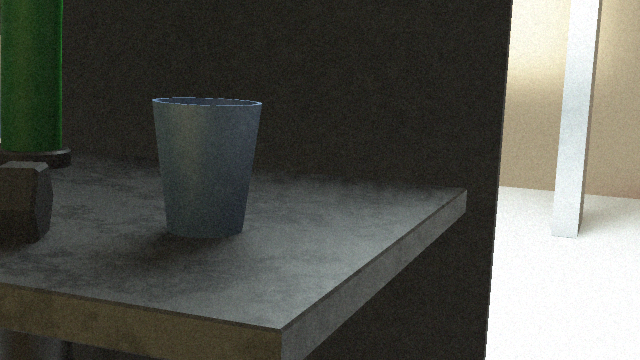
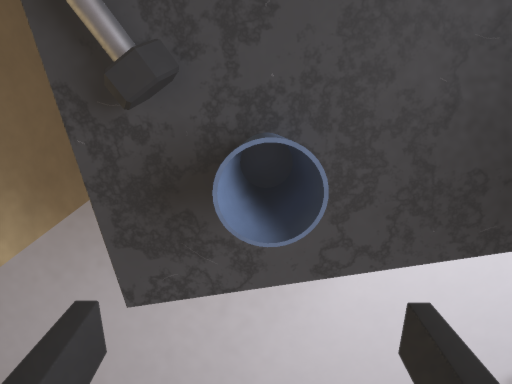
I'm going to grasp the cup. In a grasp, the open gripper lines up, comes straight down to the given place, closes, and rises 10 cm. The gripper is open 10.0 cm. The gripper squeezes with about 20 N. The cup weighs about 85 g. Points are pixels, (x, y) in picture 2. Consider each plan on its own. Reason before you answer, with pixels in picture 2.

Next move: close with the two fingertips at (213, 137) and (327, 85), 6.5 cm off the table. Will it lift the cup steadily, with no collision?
Way in: clear.
The fingers overlap it by 4.0 cm from their tips.
They only catch its edge, so the first finger pushes it aside.
Answer: No

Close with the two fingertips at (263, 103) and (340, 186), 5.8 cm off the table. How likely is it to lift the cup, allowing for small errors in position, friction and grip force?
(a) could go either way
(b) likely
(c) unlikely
Way in: clear.
The fingers overlap it by 4.7 cm from their tips.
They meet a corner or a slope.
That's too steep for friction to hold.
Answer: c

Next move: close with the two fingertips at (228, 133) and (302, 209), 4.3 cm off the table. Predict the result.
Way in: clear.
The fingers overlap it by 6.2 cm from their tips.
Width at the pads: 8.7 cm
Once gripped, the pads press on it head-on.
Weight: about 85 g
Center of mass: (267, 175), 0.1 cm horizontally from the middle of where it's gripped
The pads can hold that.
Answer: It's held firmly, and lifts cleanly.

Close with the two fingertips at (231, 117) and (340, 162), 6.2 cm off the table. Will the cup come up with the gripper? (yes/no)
Way in: clear.
The fingers overlap it by 4.2 cm from their tips.
They meet a corner or a slope.
That's too steep for friction to hold.
Answer: no

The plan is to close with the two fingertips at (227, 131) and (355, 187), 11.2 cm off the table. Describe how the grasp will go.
Way in: clear.
Between the pads: nothing. They close 0.7 cm short of it.
Answer: The fingers miss it, and close on air.

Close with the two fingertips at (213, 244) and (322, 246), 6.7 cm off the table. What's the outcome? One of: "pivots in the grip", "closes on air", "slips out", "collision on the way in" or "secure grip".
Way in: clear.
Between the pads: nothing. They close 0.8 cm to the side of it.
Answer: closes on air
